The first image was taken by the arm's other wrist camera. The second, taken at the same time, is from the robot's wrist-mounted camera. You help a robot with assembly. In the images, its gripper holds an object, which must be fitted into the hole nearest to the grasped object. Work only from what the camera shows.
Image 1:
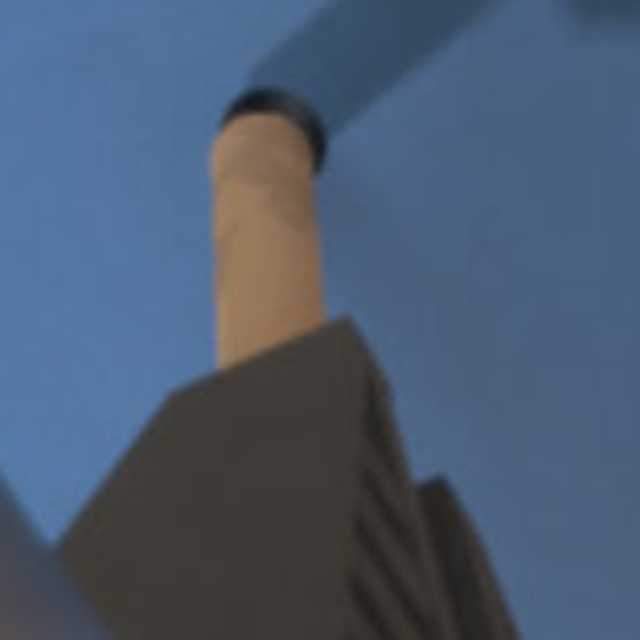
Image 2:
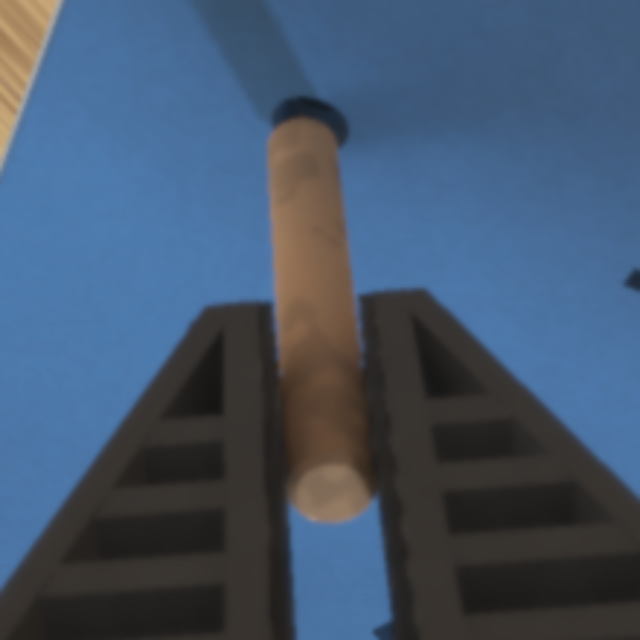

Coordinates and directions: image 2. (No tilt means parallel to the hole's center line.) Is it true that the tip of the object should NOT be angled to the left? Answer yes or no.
yes

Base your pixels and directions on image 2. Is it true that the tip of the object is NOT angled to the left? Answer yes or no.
no

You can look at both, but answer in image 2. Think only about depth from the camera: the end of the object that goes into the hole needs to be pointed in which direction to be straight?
Toward the camera
